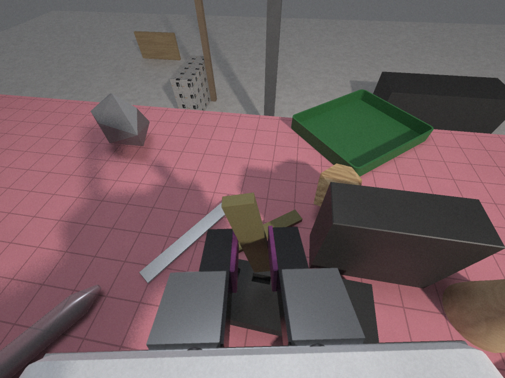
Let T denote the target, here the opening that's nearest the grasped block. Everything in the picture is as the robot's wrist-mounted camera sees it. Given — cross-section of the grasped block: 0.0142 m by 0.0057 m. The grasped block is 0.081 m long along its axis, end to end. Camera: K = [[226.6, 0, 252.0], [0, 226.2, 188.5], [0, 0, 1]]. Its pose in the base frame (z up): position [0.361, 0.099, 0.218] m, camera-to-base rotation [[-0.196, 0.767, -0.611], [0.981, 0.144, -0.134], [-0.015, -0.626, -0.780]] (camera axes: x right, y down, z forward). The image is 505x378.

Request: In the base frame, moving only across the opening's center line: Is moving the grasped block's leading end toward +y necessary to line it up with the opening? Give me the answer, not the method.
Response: No
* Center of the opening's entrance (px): (261, 278)
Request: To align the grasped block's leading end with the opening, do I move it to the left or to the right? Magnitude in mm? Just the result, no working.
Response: Left, 1.6 mm
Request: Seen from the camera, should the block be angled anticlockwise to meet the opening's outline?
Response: No
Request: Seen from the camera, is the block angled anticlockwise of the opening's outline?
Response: Yes
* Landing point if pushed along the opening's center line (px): (263, 281)
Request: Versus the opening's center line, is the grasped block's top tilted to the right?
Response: No
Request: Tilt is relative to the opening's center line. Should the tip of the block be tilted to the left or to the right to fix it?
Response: The tip should be tilted to the left.
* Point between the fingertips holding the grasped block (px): (253, 236)
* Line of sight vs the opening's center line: 17°
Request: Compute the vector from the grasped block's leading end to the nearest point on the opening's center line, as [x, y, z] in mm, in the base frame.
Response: [-1.8, -1.8, 0.0]
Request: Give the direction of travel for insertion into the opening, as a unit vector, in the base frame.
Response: [0.00, 0.00, -1.00]
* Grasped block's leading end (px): (264, 267)
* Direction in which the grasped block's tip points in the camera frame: [0.18, 0.62, 0.76]
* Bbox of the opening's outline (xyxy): [251, 272, 271, 284]
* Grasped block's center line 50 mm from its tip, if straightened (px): (266, 234)
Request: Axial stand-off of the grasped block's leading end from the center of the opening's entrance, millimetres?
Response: Hard to tell from this far: probably 17 to 38 mm. A closer look would help.
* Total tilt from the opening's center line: 9°
